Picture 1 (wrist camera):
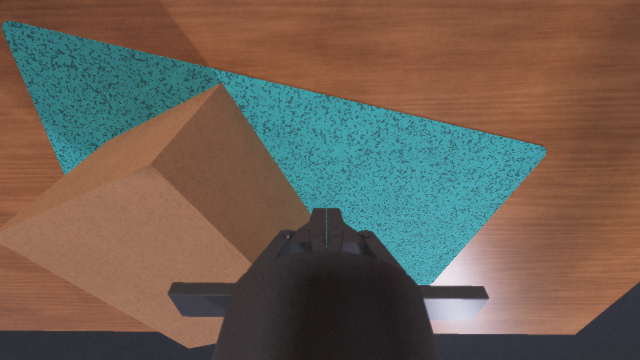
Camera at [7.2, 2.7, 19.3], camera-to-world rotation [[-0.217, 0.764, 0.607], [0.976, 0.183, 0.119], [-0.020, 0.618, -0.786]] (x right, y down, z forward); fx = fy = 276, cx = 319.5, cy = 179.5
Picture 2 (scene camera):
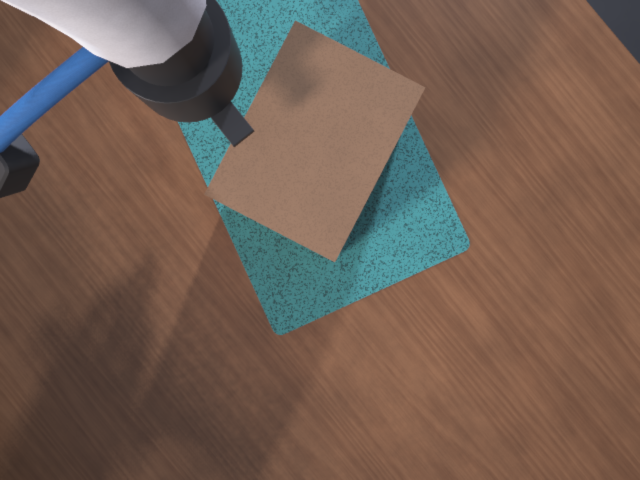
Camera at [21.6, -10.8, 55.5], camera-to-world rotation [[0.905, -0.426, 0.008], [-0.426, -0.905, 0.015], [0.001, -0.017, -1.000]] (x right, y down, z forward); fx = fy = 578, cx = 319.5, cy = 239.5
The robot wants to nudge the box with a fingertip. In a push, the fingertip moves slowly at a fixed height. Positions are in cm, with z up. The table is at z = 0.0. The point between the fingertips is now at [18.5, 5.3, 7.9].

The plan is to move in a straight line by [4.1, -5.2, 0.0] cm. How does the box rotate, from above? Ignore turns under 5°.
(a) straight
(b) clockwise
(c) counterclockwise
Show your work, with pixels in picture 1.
The push goes from [326, 216] to [234, 245].
In picture 1, it goes mostly left.
The center of mass is at [203, 228]. Projected to the push's height, it's at [189, 259].
The push's line passes through the center of mass.
Pushing left, through the center of mass, slides it with almost no turn.
Answer: a
